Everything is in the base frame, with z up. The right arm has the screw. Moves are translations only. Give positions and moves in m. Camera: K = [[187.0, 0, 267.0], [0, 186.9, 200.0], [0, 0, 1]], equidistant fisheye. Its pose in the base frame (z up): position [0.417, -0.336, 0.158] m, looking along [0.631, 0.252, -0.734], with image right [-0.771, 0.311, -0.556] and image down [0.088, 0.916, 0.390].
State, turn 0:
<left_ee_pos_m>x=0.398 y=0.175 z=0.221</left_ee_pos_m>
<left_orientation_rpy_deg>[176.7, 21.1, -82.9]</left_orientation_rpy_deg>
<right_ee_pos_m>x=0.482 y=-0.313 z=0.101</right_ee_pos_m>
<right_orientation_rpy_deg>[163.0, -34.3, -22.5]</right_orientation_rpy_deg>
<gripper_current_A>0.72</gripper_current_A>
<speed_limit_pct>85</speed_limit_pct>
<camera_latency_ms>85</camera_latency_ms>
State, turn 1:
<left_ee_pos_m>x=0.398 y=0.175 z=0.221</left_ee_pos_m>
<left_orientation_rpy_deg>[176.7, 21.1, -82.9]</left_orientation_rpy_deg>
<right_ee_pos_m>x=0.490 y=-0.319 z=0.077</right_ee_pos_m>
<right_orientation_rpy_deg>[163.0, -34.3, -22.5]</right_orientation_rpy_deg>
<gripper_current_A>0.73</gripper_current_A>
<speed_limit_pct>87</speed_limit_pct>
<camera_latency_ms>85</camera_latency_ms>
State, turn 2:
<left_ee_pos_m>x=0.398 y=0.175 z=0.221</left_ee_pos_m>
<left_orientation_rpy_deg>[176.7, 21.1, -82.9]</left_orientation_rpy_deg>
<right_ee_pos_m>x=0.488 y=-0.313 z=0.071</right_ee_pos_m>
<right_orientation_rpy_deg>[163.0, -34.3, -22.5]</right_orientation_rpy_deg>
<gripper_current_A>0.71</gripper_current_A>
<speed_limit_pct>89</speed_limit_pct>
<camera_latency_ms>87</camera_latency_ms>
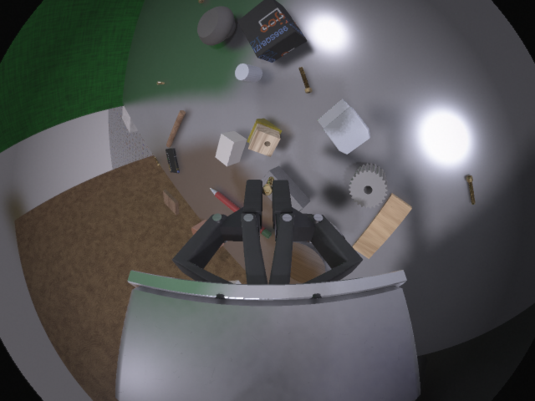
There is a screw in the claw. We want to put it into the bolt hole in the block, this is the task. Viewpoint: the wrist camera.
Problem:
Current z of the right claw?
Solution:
0.071 m
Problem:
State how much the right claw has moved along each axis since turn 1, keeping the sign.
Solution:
x=-0.002 y=0.006 z=-0.006
